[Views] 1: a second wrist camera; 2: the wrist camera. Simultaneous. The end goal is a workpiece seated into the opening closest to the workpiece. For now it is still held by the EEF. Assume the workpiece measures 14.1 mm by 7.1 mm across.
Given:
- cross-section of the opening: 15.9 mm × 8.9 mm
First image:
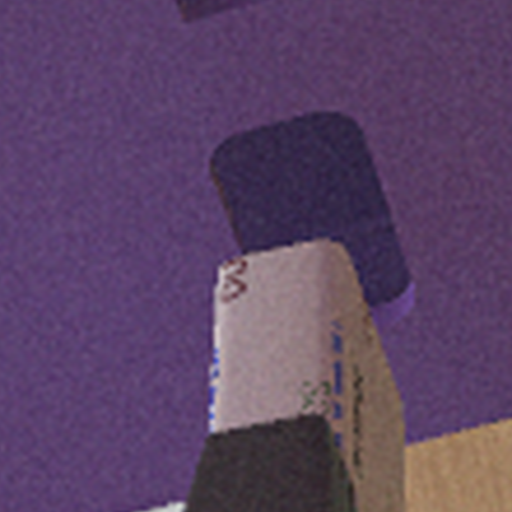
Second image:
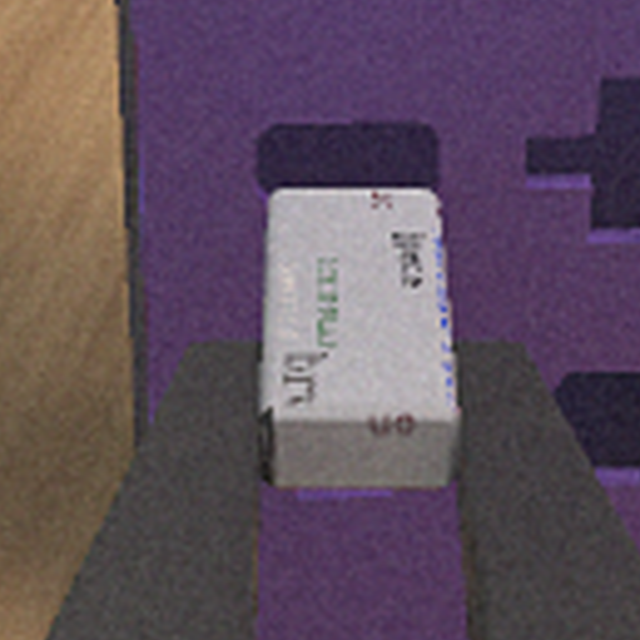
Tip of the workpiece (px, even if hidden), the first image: [313, 336]
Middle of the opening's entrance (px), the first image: [315, 233]
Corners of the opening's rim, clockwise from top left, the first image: [198, 144], [353, 101], [423, 315], [280, 353]
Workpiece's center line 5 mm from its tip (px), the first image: [312, 400]
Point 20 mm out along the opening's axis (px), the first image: [339, 466]
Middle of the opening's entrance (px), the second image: [347, 166]
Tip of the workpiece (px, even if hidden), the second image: [353, 222]
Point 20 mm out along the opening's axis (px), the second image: [359, 309]
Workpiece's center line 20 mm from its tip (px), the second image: [356, 361]
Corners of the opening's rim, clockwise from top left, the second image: [255, 124], [440, 121], [438, 207], [256, 210]
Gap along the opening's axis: 0.0092 m
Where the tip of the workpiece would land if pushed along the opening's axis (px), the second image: [347, 159]
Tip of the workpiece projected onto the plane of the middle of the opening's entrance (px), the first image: [303, 235]

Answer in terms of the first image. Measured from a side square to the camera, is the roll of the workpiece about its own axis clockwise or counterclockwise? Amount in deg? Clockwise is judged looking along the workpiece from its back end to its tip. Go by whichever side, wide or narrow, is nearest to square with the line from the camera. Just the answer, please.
17° counterclockwise

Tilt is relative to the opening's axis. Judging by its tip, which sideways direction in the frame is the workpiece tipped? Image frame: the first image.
Right

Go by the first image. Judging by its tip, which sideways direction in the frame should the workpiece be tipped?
Left

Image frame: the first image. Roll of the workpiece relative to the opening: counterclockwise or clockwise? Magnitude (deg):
0°

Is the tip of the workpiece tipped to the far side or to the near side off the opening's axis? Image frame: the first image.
Near side

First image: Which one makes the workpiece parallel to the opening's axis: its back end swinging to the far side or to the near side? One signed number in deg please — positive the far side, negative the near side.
-3

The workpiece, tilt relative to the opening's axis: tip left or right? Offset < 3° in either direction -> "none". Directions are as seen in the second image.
none

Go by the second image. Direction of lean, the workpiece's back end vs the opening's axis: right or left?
Left
